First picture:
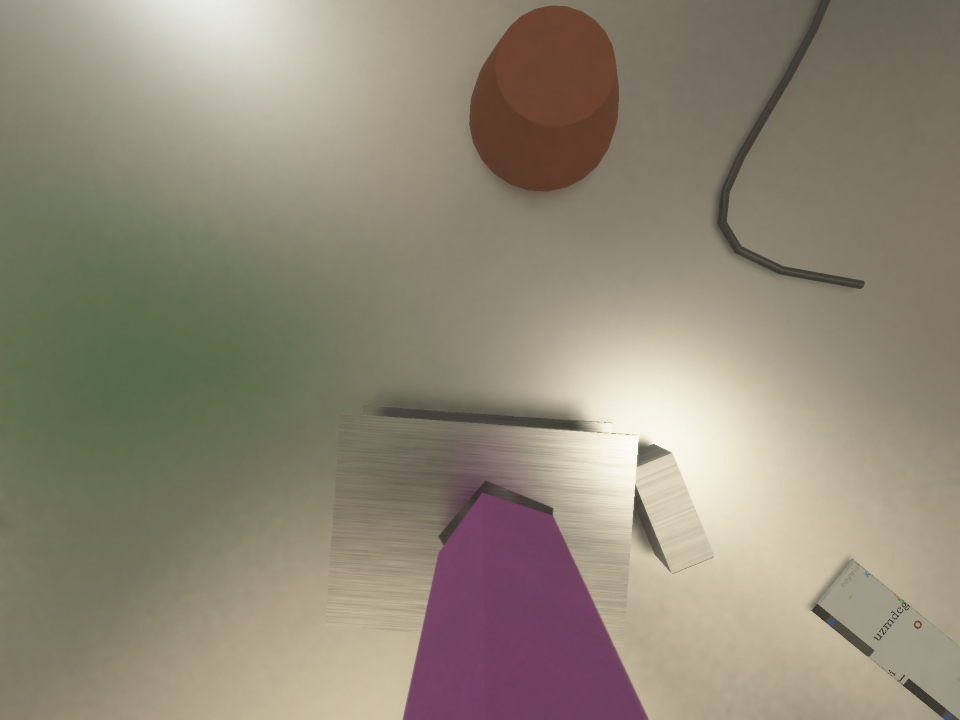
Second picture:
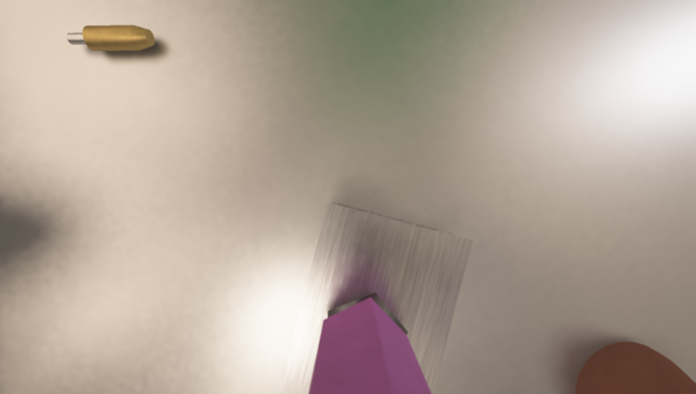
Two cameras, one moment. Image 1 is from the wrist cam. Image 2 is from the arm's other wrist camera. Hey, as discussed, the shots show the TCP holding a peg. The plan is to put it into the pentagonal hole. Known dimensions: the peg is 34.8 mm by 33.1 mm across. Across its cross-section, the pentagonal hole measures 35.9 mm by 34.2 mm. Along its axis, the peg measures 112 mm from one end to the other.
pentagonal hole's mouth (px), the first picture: (500, 541)
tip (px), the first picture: (501, 553)
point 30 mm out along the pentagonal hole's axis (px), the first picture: (505, 590)
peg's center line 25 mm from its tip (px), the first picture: (506, 597)
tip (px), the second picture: (362, 341)
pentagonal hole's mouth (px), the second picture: (364, 334)
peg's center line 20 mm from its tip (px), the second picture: (365, 366)
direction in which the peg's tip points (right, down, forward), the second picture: [0.00, 0.00, 1.00]
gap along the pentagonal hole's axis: 6 mm
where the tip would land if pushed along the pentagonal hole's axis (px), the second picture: (361, 334)
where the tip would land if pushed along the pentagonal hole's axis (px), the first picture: (500, 544)
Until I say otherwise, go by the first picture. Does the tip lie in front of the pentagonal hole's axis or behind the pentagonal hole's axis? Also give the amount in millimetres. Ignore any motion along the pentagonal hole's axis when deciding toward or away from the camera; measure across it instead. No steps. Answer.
1 mm behind
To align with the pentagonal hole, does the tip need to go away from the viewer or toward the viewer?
toward
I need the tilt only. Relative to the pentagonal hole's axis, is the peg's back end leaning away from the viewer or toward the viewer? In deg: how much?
0°
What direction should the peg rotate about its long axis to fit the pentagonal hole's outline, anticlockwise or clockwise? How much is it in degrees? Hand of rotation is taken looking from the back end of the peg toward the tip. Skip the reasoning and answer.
4° clockwise
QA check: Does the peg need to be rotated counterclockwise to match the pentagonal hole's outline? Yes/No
No
